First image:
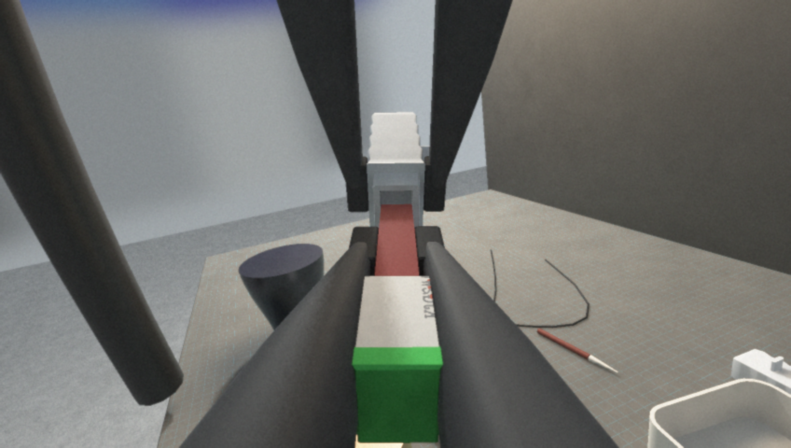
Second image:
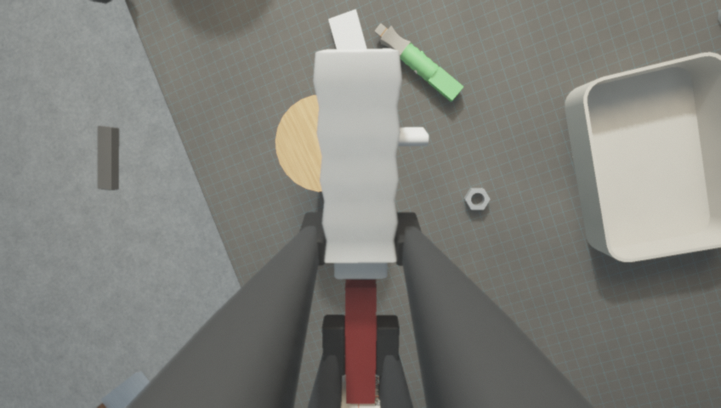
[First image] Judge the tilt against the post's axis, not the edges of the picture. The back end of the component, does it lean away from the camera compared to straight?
No
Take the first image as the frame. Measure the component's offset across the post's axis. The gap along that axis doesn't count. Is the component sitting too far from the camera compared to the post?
No
